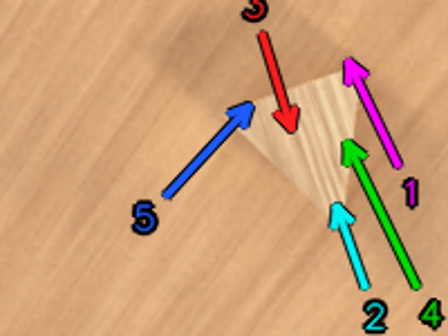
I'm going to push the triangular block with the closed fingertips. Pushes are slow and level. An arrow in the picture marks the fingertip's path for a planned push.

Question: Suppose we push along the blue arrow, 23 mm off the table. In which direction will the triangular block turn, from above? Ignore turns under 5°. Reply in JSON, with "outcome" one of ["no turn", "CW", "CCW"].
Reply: {"outcome": "CW"}
